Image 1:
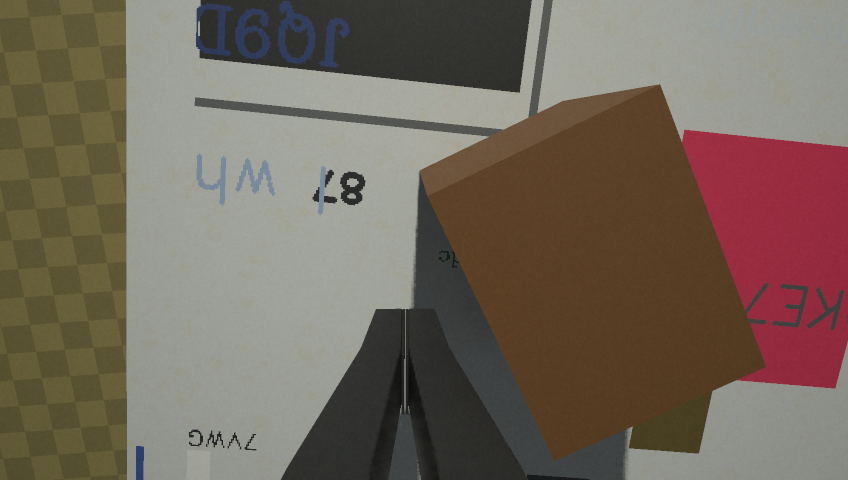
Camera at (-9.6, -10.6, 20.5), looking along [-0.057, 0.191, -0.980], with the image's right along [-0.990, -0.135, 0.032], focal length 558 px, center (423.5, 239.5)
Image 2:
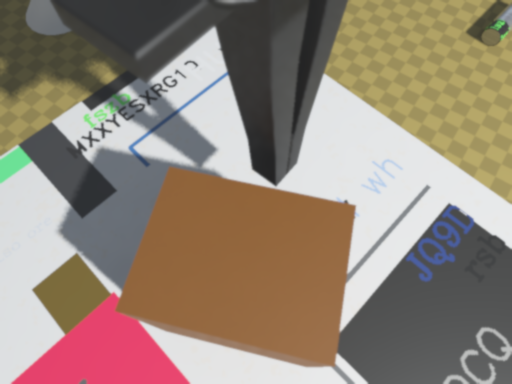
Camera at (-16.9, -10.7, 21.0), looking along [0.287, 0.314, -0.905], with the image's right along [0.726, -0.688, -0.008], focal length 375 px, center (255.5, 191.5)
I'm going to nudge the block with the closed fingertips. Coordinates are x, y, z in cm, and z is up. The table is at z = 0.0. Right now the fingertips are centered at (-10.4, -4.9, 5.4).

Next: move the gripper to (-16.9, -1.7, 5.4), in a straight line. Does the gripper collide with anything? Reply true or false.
true

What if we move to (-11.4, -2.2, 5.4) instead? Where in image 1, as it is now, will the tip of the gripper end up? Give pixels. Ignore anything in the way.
(427, 421)

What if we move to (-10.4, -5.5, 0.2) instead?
(407, 269)

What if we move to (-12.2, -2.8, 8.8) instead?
(472, 476)

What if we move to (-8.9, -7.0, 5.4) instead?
(364, 256)

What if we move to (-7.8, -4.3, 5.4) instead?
(313, 342)

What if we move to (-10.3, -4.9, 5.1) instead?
(401, 329)

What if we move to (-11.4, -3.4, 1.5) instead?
(429, 337)
